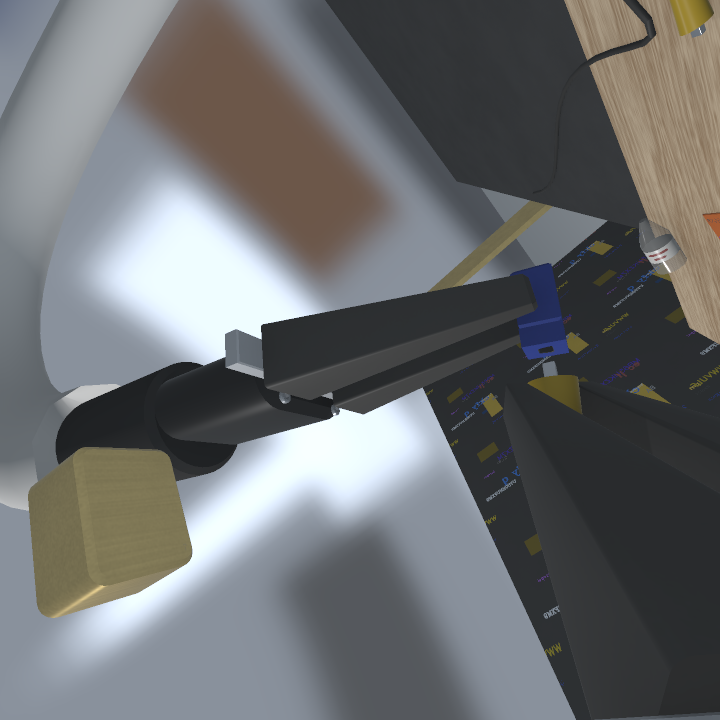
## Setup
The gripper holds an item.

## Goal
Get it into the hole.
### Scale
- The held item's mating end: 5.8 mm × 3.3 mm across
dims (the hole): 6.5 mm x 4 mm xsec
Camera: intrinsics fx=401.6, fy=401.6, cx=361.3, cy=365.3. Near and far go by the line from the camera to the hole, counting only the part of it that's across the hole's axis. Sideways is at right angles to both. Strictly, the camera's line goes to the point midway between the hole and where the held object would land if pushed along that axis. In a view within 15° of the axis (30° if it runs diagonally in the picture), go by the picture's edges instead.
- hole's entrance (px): [545, 350]
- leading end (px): [549, 364]
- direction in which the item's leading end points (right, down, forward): [-0.04, -0.96, 0.29]
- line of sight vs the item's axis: 76°
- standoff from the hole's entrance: 7 mm
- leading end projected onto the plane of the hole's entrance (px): [545, 342]
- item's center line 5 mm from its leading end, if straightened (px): [552, 381]
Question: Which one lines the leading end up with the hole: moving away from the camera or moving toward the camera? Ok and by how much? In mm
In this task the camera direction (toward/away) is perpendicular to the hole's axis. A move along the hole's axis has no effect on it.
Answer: away, 8 mm
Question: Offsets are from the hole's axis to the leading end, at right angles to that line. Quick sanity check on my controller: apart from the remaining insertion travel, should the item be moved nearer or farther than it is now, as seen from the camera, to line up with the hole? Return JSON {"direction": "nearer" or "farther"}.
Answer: {"direction": "farther"}
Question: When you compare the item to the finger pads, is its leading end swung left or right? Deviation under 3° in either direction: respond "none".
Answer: none
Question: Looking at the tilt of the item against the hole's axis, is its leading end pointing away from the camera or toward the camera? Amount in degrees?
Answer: 0°
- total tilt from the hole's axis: 0°
